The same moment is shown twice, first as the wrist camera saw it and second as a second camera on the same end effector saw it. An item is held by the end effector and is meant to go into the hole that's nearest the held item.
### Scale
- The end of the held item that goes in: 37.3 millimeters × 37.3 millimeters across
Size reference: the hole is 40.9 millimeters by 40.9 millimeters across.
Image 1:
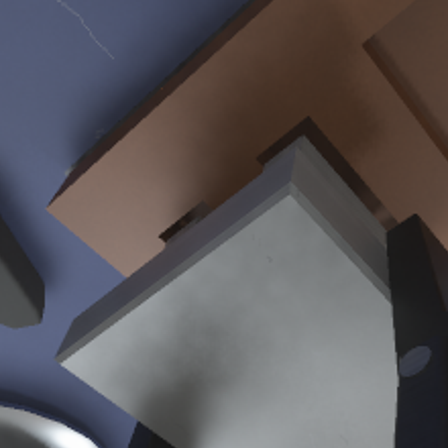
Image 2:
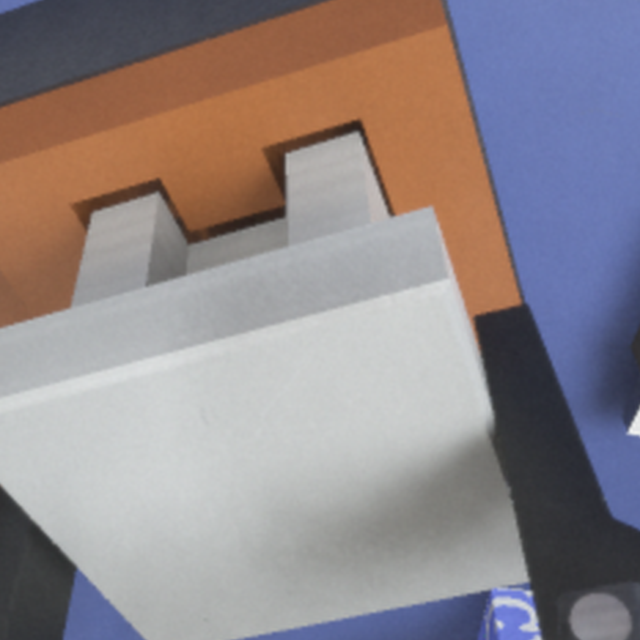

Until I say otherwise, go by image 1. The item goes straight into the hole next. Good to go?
Yes. It's lined up and straight, so slide it straight in.
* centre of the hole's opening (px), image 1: (296, 250)
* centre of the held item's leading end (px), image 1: (293, 254)
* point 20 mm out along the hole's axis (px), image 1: (291, 307)
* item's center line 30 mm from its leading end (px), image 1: (280, 347)
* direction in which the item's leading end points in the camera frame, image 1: [0.03, -0.65, 0.76]
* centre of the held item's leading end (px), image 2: (270, 273)
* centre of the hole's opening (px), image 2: (264, 273)
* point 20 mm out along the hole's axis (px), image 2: (261, 377)
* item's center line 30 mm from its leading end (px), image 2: (272, 441)
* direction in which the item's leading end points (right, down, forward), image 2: [-0.02, -0.65, 0.76]
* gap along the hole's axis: 1 mm
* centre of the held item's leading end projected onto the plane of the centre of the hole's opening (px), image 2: (270, 271)
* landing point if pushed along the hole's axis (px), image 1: (293, 252)
